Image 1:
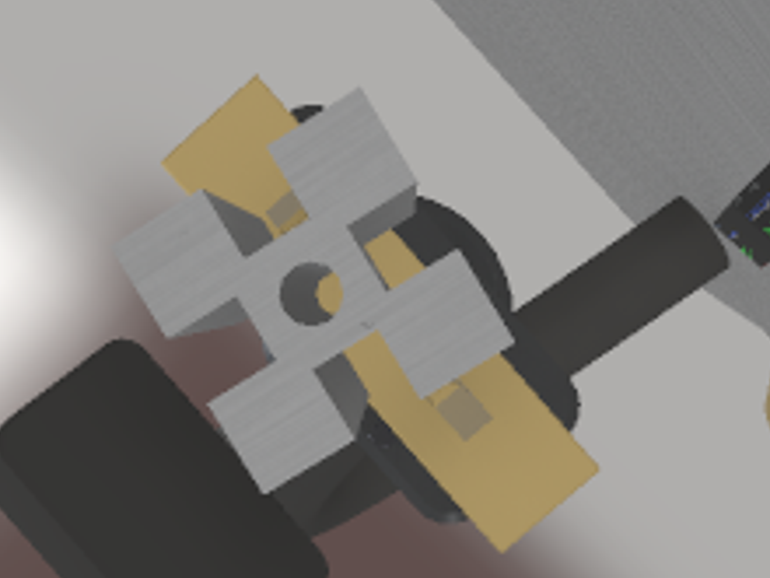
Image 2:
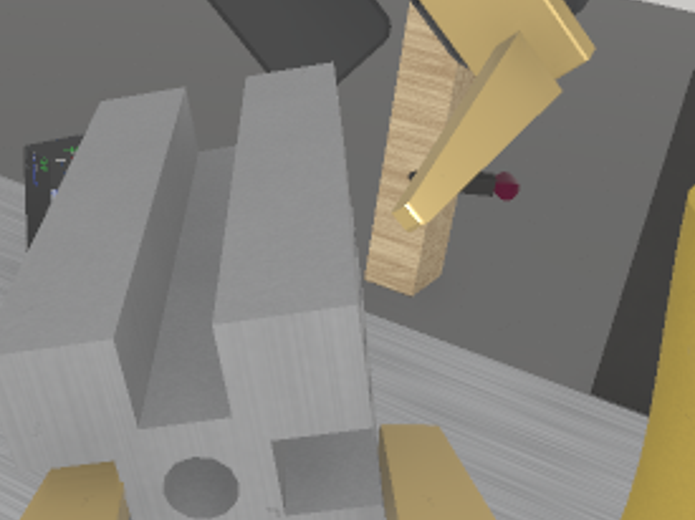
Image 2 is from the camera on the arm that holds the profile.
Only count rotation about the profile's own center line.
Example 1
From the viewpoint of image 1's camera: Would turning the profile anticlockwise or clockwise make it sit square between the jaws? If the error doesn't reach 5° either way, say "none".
Anticlockwise
